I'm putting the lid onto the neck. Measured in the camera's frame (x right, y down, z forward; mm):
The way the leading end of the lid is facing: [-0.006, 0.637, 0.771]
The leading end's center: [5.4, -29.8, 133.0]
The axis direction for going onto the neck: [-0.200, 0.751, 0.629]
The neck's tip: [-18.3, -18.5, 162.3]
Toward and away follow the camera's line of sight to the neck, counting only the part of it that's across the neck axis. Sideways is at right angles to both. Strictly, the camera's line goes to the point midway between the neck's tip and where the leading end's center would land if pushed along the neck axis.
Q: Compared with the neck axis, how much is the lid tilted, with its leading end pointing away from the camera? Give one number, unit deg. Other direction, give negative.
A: 11.4

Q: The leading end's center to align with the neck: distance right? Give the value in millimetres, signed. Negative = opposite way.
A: -18.7

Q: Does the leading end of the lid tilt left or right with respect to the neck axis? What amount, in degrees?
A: 10.2° right

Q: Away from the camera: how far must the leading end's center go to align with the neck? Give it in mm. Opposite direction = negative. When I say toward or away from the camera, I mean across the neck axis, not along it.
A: 13.9
